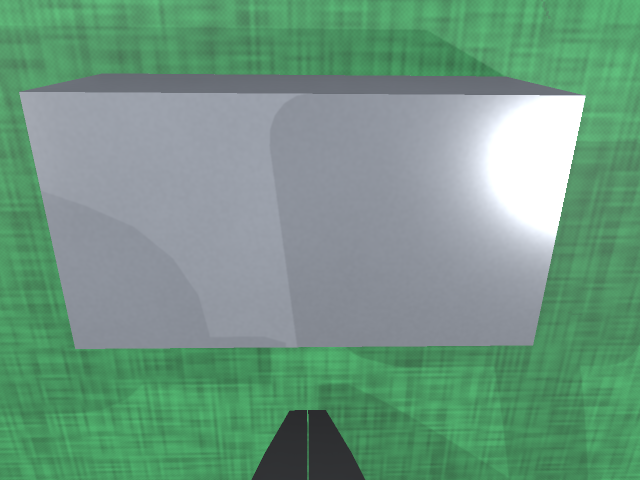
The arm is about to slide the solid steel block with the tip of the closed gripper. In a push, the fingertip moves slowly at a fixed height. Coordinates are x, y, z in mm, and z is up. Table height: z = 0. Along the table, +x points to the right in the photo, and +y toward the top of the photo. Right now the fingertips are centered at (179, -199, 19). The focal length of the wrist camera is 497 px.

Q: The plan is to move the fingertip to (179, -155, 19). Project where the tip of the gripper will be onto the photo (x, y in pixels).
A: (305, 221)

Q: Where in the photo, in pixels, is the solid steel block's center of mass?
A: (306, 202)

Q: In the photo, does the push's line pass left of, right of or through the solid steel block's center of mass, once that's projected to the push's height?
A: Through it

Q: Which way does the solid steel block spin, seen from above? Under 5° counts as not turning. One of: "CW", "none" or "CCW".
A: none
